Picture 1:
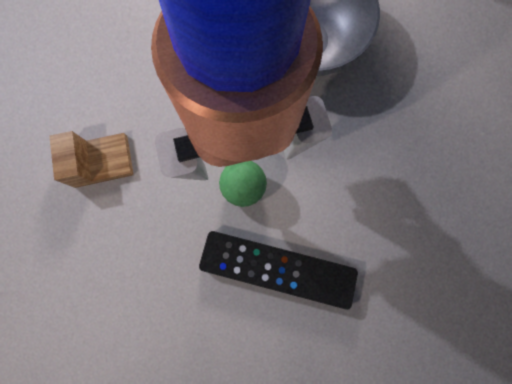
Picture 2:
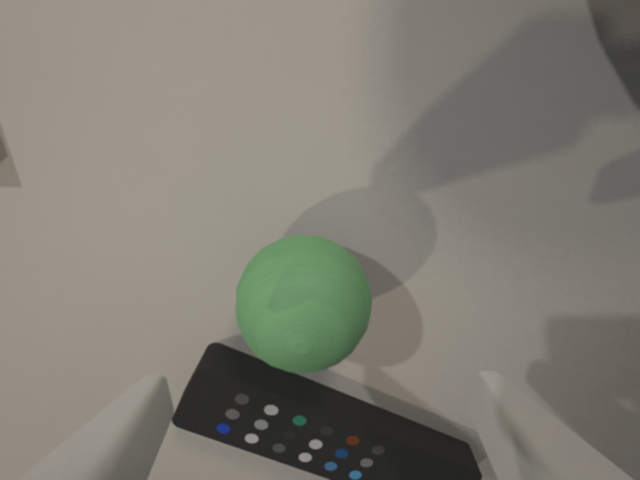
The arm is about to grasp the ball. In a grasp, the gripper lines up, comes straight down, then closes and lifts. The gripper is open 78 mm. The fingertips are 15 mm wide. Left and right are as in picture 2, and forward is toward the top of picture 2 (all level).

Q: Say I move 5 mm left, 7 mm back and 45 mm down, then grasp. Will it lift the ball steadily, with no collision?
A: Yes

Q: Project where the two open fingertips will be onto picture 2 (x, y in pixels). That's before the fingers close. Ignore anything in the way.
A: [204, 312] and [407, 310]

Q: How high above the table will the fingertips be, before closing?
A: 33 mm
